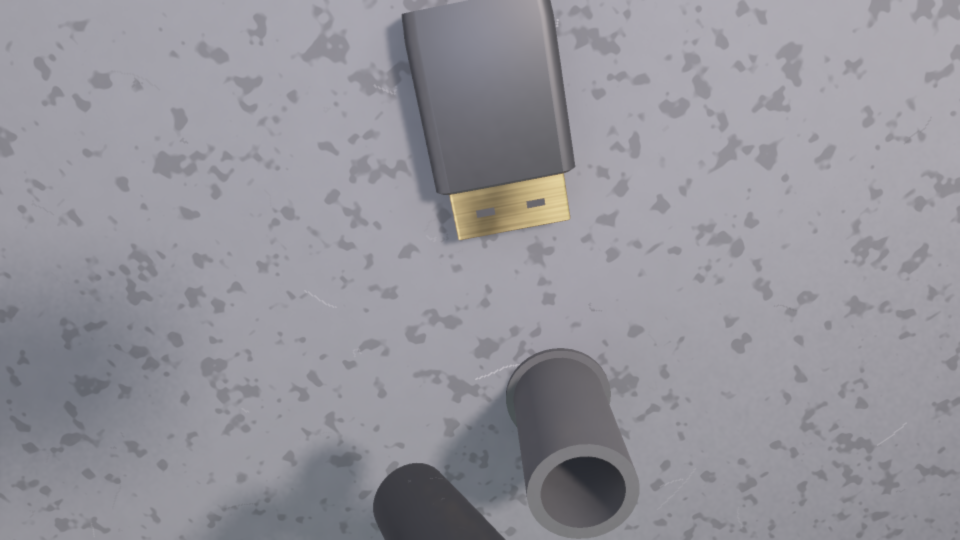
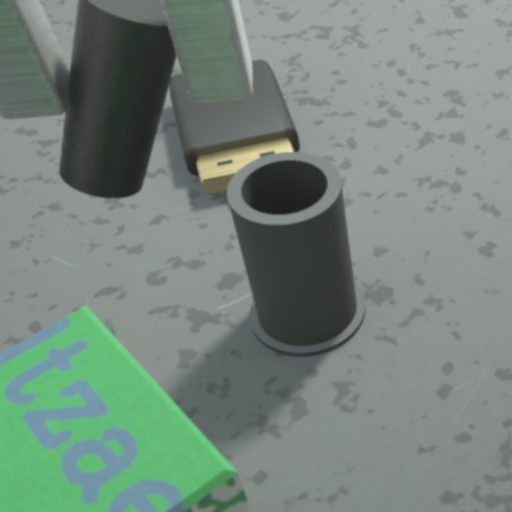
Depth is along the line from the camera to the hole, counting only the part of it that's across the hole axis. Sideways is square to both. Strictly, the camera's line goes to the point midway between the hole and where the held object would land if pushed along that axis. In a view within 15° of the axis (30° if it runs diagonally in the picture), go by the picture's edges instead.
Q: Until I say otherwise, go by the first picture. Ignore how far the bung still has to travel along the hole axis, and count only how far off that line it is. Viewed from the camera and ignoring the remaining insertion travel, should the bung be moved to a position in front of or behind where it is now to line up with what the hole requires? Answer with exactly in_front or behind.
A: behind

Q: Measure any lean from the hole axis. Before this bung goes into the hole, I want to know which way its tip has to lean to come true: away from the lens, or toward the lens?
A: Toward the lens

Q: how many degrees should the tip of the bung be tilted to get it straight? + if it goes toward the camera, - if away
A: +8°

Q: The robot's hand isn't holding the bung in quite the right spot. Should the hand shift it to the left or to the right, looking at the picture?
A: It should shift it to the right.

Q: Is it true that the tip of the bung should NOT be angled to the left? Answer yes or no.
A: yes

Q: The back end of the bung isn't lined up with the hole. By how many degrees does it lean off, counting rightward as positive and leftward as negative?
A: +24°

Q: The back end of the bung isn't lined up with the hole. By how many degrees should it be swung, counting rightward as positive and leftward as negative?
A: -24°
